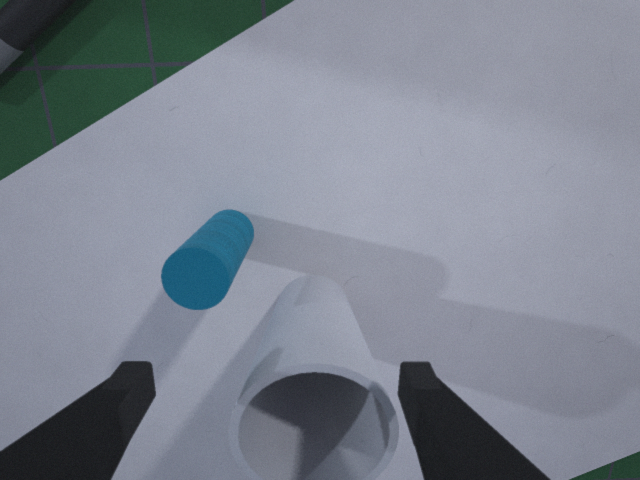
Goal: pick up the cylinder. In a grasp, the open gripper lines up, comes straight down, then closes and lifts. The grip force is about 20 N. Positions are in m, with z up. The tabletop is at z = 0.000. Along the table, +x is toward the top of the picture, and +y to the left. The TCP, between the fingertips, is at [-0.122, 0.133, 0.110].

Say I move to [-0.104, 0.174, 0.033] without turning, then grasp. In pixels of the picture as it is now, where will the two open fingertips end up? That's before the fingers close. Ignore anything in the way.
[127, 249] and [285, 251]

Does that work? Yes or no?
Yes
